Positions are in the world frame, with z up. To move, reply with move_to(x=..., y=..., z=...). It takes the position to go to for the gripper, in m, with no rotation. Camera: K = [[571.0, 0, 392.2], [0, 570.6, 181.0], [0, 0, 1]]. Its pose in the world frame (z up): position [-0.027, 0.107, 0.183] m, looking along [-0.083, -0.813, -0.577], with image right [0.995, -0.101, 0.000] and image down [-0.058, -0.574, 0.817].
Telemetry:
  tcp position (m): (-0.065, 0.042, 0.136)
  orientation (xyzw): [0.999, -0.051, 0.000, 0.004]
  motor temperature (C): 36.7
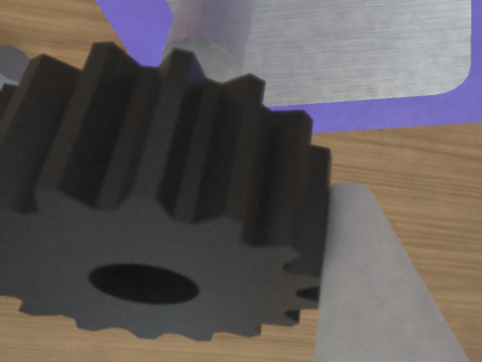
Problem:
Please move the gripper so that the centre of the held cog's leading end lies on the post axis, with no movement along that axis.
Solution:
move_to(x=-0.065, y=0.042, z=0.136)
